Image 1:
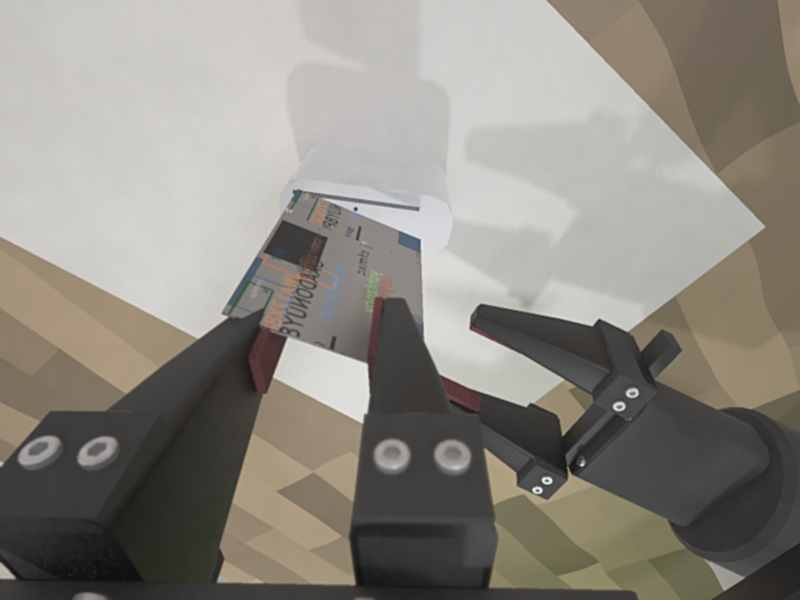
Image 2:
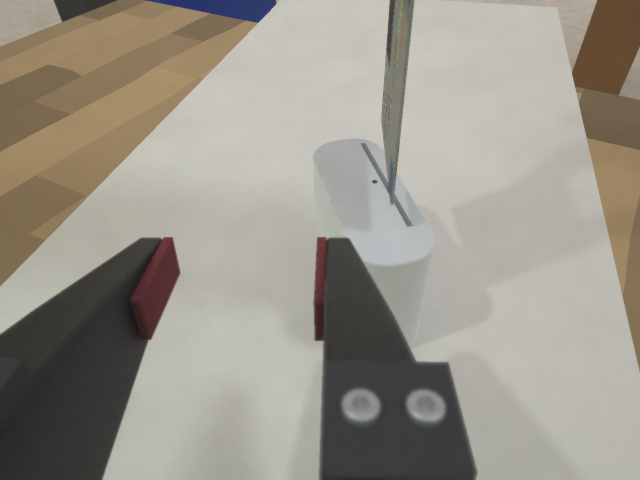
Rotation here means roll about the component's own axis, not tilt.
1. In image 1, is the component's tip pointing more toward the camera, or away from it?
away
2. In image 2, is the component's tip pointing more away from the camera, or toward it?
away
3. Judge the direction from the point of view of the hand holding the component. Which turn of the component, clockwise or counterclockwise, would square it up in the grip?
counterclockwise
